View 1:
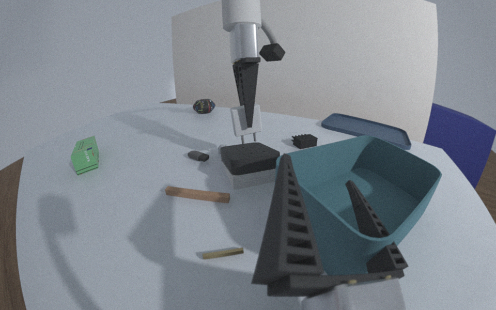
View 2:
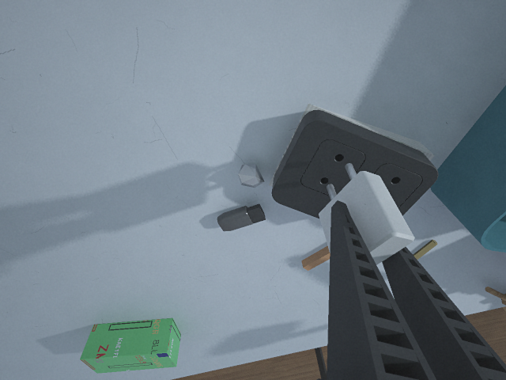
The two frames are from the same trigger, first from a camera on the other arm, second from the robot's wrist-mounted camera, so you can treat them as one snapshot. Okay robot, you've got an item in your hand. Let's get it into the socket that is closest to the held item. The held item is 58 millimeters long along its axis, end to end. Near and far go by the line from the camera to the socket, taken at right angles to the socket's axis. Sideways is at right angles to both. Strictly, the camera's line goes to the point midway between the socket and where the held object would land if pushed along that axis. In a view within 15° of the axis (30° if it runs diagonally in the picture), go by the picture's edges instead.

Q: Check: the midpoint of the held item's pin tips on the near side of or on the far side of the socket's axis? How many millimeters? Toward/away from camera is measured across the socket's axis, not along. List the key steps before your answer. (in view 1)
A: View 1: tip at (249,142), socket at (248,146)
View 2: tip at (338,176), socket at (331,170)
Let g be the gap along the axis, d the offset away from view 1's camera, and s the offset to the right in view 1
s ≈ 2.3 mm
In view 1 it looks 6.6 mm out along the axis: 0.98 g + 0.21 d = 6.6
In view 2 it looks 4.5 mm out along the axis: 0.52 g - 0.71 d - 0.48 s = 4.5
Solving: g = 7.3 mm, d = -2.6 mm
Answer: 2.6 mm to the near side
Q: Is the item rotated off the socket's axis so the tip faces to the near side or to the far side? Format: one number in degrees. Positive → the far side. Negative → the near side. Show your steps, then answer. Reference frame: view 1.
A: If it were straight, the item would be seen about 79° from end-on
It's seen about 63° from end-on
Its tail end leans 79 - 63 = 16° to the near side, so its tip points to the far side
Answer: 16
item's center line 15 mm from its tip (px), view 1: (248,133)
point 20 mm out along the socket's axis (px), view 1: (247,134)
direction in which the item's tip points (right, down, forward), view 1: [0.12, 0.85, 0.51]
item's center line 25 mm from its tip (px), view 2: (351,206)
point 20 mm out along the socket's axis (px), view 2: (335,187)
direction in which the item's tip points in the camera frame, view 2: [-0.06, -0.73, 0.68]
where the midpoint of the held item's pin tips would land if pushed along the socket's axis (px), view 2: (337,170)
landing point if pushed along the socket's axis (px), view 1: (249,147)
